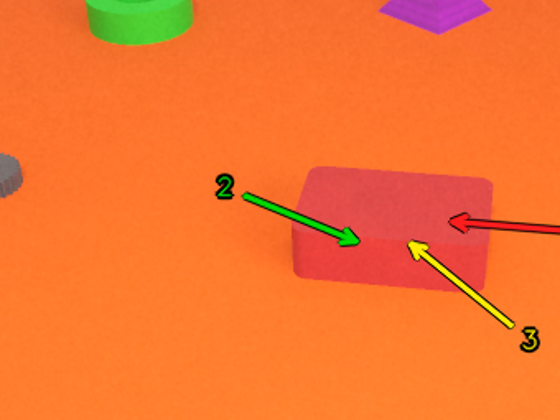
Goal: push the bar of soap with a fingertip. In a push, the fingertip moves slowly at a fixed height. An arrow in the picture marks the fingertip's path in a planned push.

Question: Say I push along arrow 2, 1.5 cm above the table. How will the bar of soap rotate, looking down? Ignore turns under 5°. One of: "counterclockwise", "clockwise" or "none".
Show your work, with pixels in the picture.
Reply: The push goes from [245, 195] to [355, 241].
In the picture, it goes mostly right.
The center of mass is at [393, 227]. Projected to the push's height, it's at [394, 221].
The push's line passes below the center of mass.
Pushing right, below the center of mass, turns it counterclockwise.
Answer: counterclockwise
